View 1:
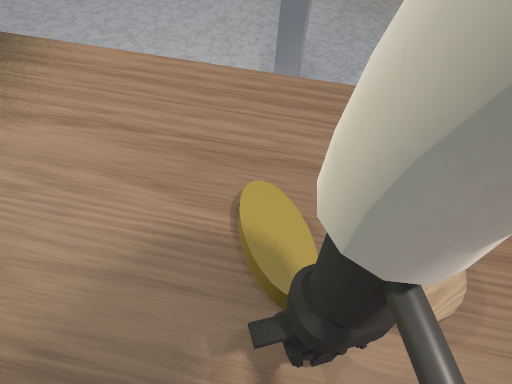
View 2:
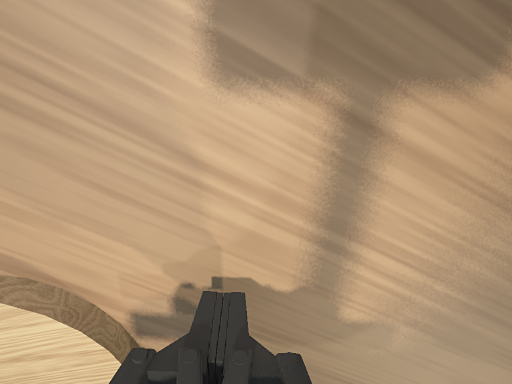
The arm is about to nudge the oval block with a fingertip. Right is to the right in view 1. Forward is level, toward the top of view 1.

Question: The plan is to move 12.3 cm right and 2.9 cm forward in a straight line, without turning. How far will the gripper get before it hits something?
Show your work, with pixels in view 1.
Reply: Path of the gripper's tip: [316, 348] to [464, 312]
Height above the table: 1.1 cm to 1.1 cm
After 4.9 cm, a finger hits the paddle at [382, 315].
Answer: About 4.9 cm
